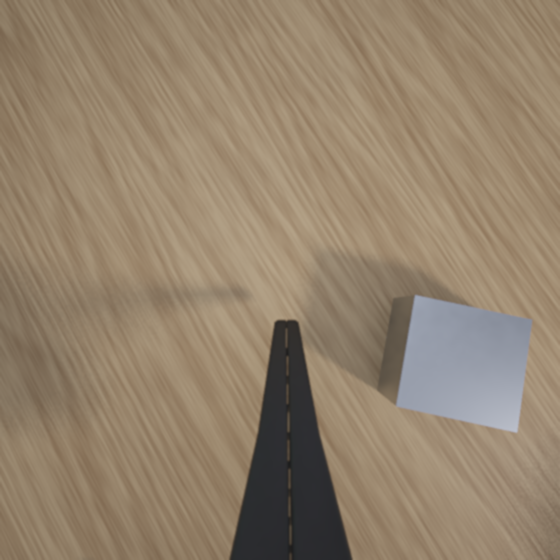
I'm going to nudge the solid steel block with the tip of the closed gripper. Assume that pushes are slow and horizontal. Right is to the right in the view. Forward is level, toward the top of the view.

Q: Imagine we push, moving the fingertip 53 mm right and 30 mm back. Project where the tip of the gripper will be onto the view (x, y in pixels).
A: (418, 396)

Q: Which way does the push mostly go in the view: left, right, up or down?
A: right

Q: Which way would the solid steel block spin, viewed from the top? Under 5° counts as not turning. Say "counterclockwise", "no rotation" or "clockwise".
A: counterclockwise
